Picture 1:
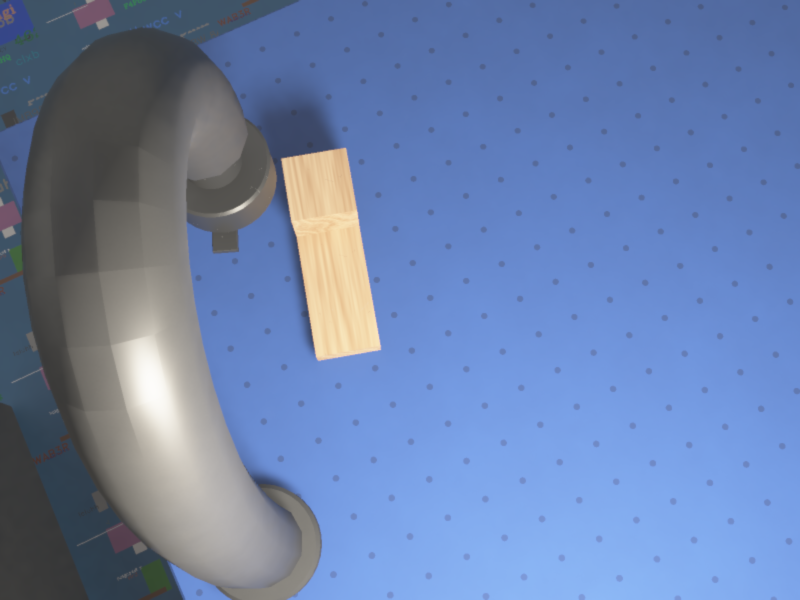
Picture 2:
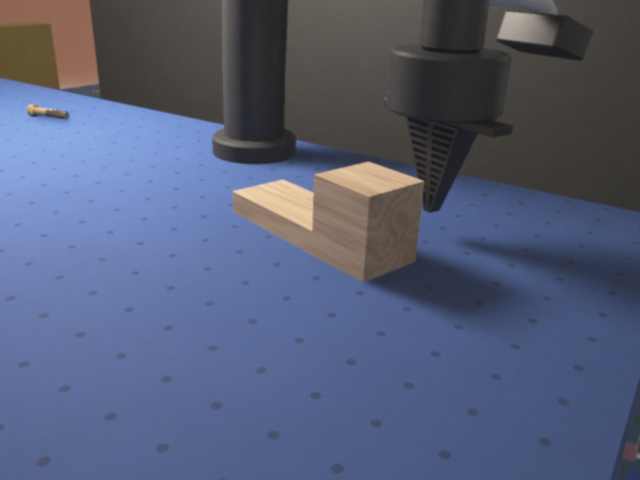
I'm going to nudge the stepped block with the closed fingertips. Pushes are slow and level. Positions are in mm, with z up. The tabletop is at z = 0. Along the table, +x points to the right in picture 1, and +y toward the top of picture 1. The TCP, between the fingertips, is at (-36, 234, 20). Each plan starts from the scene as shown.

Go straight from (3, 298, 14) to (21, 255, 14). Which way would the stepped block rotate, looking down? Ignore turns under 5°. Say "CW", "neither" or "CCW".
neither

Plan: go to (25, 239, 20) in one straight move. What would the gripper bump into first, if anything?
The stepped block

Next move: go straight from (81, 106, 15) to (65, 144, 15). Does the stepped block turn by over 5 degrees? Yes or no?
No

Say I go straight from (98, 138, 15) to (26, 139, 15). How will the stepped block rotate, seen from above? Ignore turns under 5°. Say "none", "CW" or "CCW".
CW

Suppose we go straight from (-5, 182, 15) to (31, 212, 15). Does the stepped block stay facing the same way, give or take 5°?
Yes.

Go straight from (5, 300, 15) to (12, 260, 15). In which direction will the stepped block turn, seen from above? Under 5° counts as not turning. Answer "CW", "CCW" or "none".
none
